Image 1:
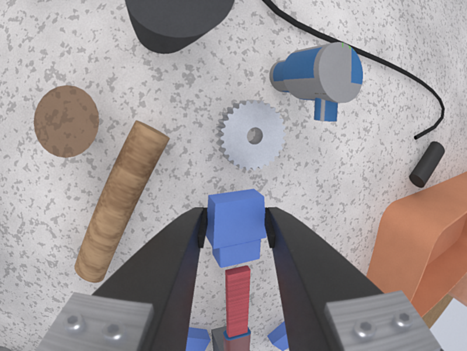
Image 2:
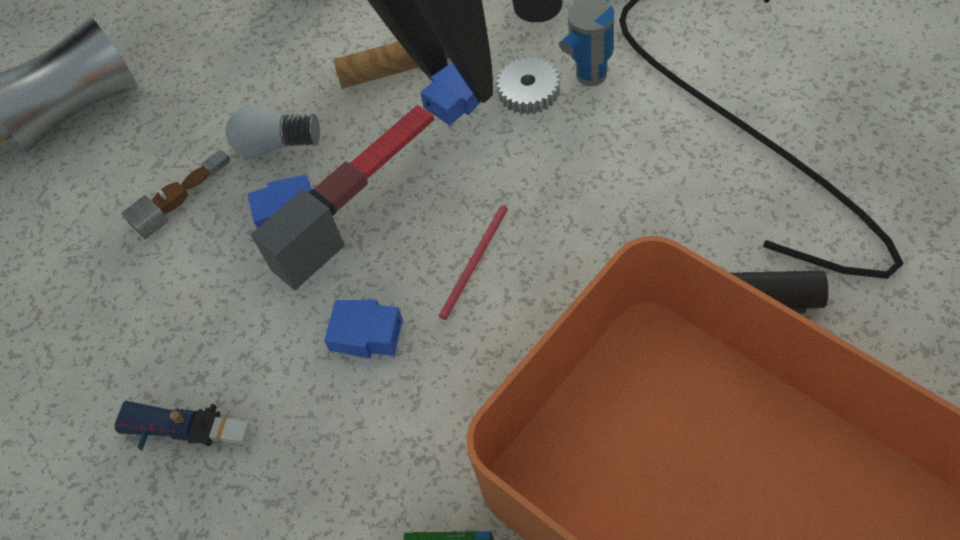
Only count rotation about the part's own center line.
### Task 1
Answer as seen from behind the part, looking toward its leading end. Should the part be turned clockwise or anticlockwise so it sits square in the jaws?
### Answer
Clockwise
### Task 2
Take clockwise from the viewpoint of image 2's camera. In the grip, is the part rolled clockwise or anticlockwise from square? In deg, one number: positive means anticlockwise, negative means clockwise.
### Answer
-21
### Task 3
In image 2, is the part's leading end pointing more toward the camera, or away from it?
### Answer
Toward
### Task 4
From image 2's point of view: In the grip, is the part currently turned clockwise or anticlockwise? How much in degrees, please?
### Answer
21° clockwise
